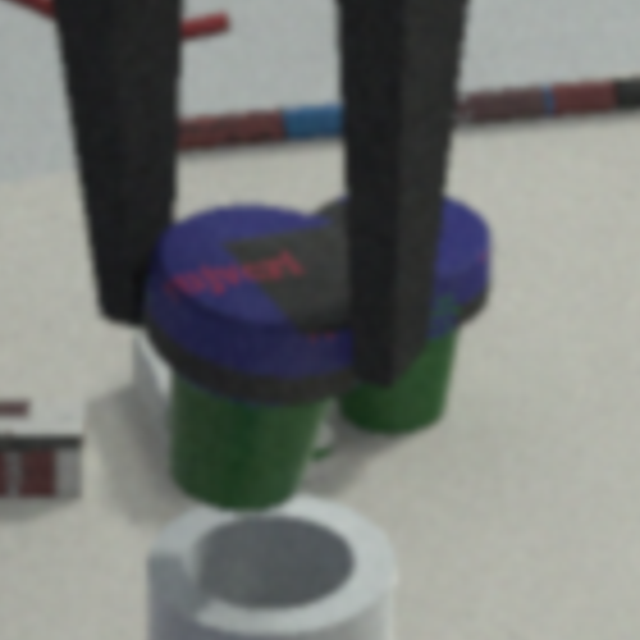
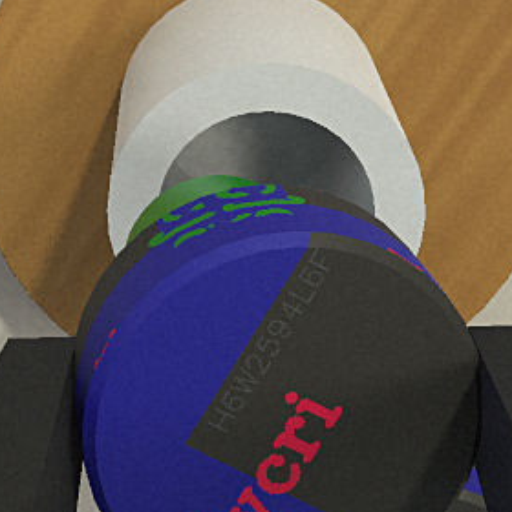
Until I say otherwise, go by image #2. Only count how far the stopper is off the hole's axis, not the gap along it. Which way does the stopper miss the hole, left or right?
left
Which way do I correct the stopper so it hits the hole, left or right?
right
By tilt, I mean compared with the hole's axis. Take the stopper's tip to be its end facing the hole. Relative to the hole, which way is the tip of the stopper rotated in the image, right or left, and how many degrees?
Left, 9 degrees
